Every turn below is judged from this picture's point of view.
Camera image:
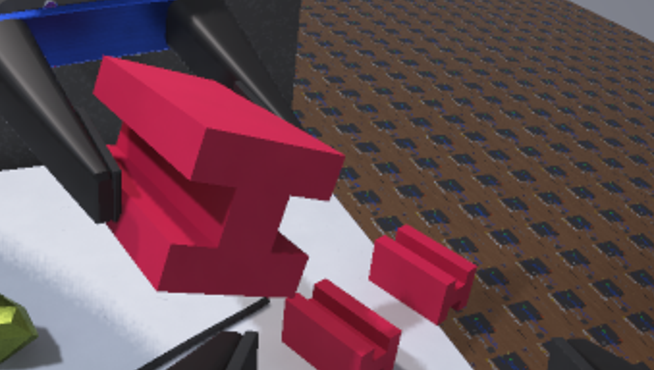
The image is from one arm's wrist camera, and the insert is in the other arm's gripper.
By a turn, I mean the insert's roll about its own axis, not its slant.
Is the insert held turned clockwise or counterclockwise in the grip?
clockwise

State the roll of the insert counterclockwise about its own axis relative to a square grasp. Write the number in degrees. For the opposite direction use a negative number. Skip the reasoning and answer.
-20

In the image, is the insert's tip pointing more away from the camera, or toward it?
toward
